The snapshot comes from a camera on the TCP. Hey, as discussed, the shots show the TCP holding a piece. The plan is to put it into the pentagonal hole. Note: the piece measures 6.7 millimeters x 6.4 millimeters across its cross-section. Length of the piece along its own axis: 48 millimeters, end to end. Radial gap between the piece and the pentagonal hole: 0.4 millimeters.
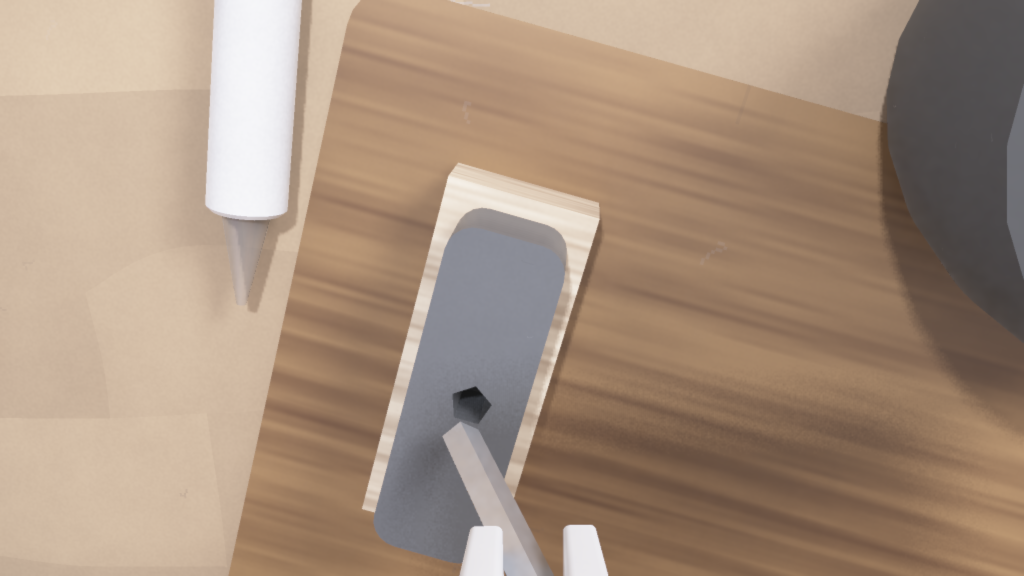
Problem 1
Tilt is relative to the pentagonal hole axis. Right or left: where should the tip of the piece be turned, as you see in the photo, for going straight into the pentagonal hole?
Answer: right

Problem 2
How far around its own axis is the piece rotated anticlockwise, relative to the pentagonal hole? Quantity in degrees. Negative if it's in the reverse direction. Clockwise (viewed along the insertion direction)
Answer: 16

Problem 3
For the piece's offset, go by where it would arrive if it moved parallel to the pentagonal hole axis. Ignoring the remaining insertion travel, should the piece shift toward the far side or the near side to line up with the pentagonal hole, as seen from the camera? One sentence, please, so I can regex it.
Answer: It should shift toward the near side.

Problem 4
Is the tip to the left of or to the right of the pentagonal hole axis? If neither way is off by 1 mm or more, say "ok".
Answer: ok

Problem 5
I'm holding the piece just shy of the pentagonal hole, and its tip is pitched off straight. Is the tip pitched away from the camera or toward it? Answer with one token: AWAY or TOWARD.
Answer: TOWARD

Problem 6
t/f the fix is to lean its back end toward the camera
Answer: true
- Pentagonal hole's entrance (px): (470, 405)
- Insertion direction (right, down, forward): [0.07, -0.28, 0.96]
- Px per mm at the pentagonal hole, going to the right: 5.4
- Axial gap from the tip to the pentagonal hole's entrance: 6.3 mm
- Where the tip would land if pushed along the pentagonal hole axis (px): (464, 422)
